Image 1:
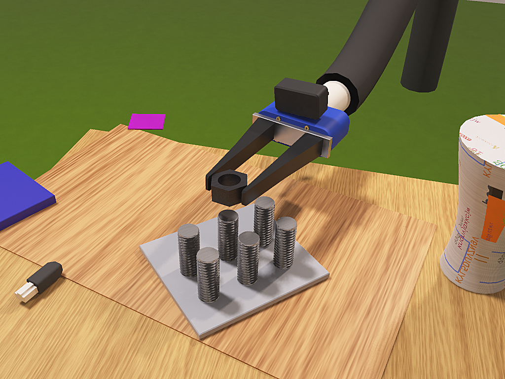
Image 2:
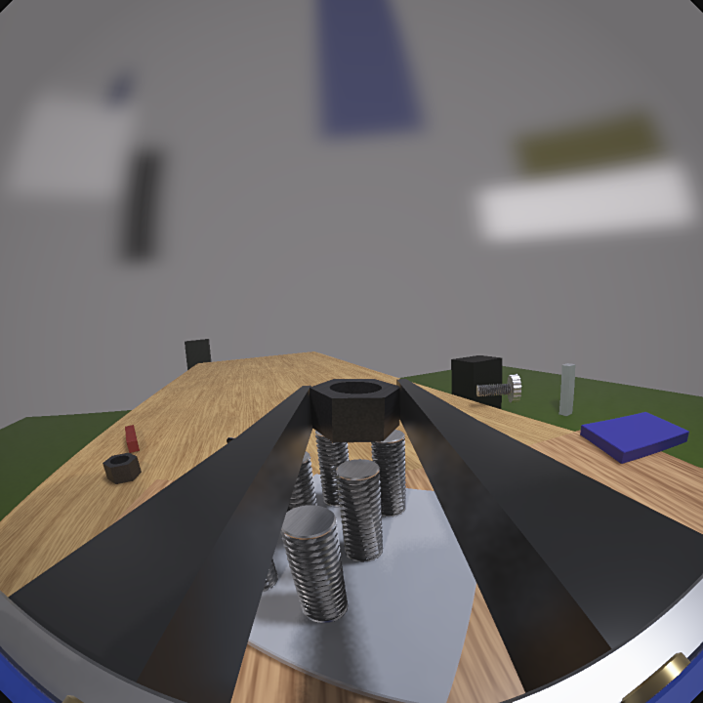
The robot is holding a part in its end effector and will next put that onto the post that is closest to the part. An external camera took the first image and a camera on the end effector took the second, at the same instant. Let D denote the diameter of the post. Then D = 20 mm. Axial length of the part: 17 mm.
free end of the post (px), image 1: [228, 215]
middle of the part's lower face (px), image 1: [230, 195]
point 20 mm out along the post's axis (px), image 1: [228, 198]
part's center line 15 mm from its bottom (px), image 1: [229, 181]
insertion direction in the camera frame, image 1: [-0.03, 0.81, 0.58]
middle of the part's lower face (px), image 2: [355, 427]
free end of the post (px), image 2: [357, 467]
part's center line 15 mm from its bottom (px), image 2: [355, 392]
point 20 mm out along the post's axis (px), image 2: [354, 426]
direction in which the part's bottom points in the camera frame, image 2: [0.00, 0.99, 0.12]
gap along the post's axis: 21 mm
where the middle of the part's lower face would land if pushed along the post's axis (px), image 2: [358, 471]
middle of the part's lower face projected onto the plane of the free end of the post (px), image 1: [229, 213]

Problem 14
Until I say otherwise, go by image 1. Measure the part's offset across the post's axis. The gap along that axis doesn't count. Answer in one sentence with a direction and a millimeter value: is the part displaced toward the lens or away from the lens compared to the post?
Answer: It is displaced 3 mm away from the lens.

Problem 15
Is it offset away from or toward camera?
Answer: Away

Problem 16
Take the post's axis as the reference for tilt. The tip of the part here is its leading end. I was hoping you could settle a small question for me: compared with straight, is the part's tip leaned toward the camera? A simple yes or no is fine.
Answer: Yes

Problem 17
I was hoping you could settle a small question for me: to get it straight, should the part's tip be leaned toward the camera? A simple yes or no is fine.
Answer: No

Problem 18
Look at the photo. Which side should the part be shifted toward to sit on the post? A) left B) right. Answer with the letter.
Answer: A

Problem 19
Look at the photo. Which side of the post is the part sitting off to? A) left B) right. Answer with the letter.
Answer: B

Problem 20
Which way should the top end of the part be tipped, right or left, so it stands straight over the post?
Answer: It should be tipped right.
